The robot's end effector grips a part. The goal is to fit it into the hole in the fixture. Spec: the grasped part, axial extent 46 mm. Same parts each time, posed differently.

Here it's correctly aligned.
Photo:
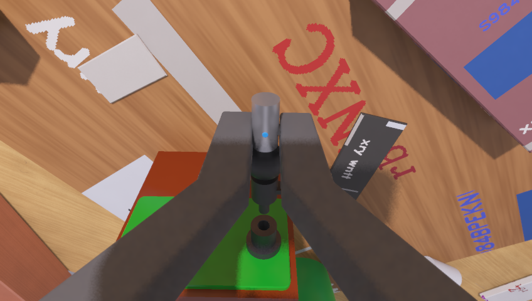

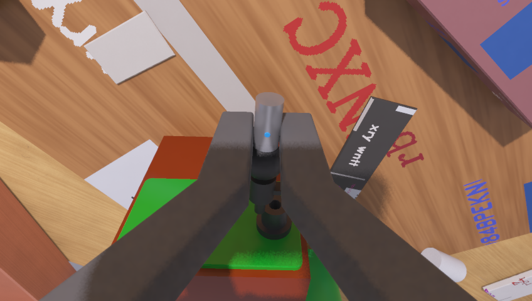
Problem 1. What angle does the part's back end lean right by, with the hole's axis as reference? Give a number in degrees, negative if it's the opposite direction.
+2.9
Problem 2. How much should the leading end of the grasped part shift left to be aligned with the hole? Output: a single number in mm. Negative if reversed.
-5.7
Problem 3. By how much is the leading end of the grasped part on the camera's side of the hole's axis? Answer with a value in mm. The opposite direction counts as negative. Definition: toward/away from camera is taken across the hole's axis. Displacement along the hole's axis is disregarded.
+3.8
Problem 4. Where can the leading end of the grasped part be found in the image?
[259, 210]
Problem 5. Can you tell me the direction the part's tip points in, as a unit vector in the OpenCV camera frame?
[-0.07, 0.78, 0.63]

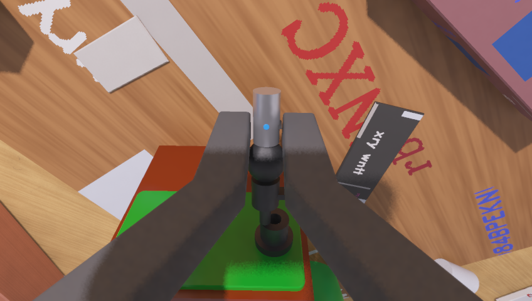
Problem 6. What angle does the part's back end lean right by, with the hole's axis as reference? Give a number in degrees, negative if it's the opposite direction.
-0.1
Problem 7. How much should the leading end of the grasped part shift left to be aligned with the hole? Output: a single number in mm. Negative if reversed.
-3.3
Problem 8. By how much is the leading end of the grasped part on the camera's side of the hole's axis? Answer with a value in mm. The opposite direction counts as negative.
+1.7
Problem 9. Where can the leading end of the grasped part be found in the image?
[264, 221]
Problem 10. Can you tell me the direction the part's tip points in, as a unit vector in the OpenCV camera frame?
[-0.01, 0.89, 0.46]

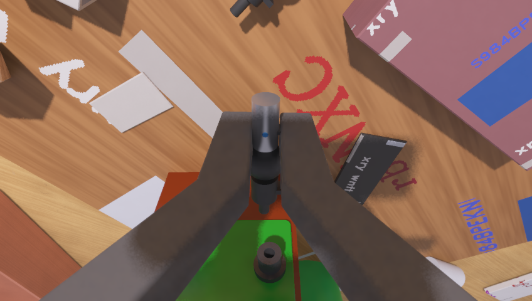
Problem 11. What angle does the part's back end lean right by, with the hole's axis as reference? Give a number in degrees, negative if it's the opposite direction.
+2.6
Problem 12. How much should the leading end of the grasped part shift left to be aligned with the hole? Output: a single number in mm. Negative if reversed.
-1.2
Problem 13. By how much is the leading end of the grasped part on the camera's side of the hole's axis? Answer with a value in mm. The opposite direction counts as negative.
-3.2
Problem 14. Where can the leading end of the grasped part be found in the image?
[264, 210]
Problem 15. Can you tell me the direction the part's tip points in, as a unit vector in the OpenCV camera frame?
[-0.01, 0.78, 0.63]

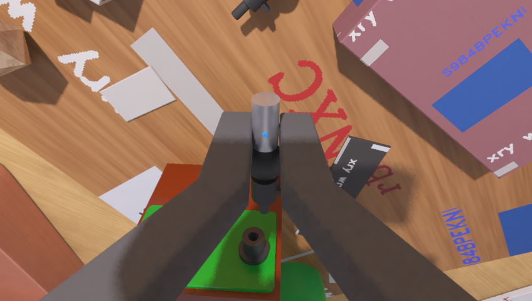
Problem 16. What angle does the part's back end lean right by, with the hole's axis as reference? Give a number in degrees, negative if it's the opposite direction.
0.0
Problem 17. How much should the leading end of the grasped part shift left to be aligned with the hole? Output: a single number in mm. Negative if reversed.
+4.3
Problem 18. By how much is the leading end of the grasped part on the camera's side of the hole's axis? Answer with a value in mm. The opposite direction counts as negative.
+8.1
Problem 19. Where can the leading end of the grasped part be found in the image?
[264, 210]
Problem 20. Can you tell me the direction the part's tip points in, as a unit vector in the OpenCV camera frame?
[-0.01, 0.78, 0.63]
